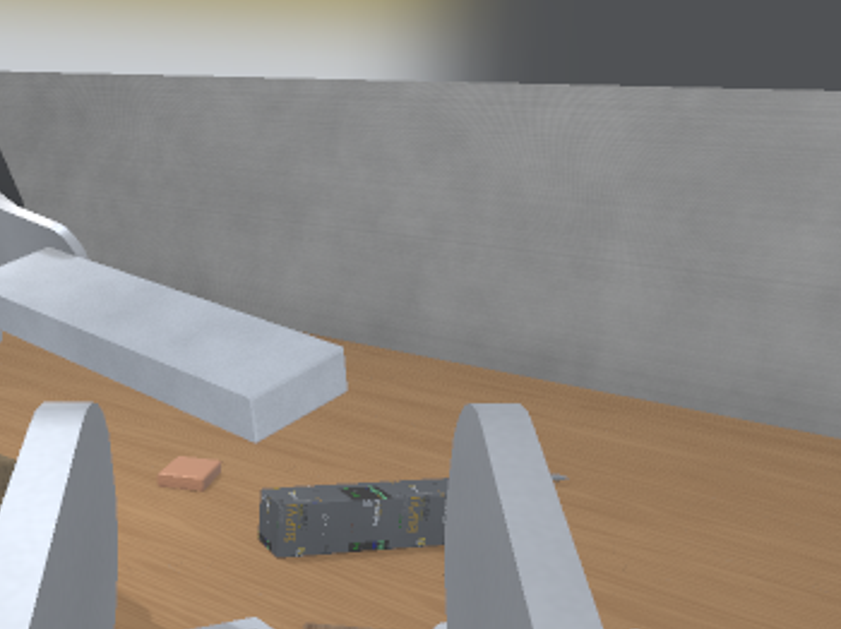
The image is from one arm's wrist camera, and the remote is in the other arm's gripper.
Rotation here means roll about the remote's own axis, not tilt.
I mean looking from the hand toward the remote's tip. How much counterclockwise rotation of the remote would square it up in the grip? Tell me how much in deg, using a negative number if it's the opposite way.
-10.7

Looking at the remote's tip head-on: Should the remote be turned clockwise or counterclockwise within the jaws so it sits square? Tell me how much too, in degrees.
counterclockwise, 10.7 degrees

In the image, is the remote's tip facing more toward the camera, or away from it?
toward

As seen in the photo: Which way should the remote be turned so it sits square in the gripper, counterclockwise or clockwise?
counterclockwise
